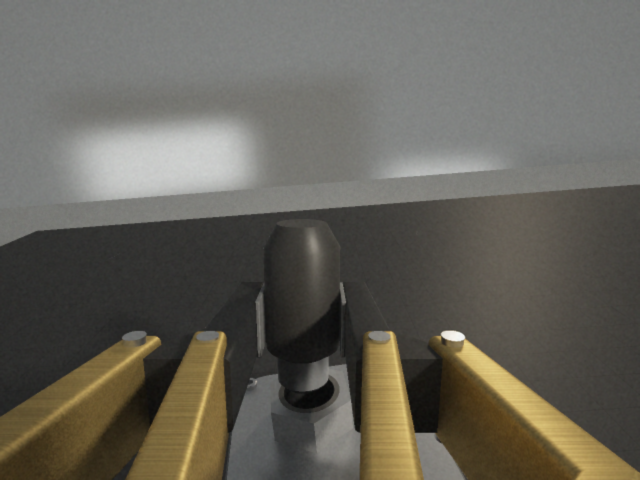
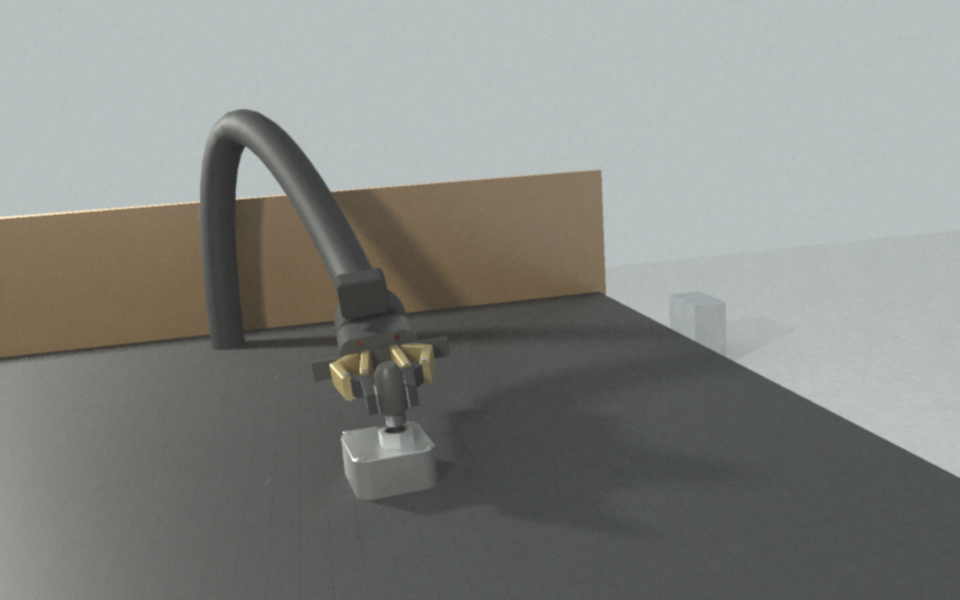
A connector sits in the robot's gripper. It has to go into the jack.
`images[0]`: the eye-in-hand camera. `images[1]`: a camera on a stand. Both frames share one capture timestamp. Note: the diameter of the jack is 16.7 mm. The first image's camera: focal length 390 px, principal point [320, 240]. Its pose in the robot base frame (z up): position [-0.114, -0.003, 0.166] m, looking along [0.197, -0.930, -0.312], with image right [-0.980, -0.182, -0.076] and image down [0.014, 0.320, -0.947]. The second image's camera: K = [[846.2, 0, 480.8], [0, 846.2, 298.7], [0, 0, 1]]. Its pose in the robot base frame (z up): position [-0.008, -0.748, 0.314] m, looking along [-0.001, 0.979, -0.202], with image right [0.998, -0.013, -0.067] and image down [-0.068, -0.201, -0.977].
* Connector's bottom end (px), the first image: [303, 383]
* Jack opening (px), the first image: [309, 390]
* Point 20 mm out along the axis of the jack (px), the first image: [303, 337]
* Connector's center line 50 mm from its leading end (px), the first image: [301, 231]
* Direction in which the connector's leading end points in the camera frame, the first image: [0.00, 0.98, 0.21]
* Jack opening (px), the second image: [395, 429]
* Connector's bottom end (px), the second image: [396, 425]
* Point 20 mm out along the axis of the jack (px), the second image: [393, 406]
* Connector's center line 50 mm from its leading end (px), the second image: [387, 367]
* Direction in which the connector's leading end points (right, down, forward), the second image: [0.12, 0.94, 0.31]
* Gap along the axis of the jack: 3.6 mm
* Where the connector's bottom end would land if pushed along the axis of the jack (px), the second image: [397, 429]
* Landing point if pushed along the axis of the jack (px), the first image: [304, 392]
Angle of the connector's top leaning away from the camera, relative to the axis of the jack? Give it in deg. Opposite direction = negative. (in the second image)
-6.2
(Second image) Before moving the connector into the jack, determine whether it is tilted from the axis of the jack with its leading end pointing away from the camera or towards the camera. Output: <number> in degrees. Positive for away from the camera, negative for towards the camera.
+6.2
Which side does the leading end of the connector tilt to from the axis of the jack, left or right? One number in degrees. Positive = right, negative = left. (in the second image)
+3.9
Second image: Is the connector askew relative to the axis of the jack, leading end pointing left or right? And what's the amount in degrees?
Right, 3.9 degrees
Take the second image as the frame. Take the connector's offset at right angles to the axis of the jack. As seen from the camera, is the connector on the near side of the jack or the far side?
far
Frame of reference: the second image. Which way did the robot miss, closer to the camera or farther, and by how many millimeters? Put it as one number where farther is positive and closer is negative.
+0.9 mm
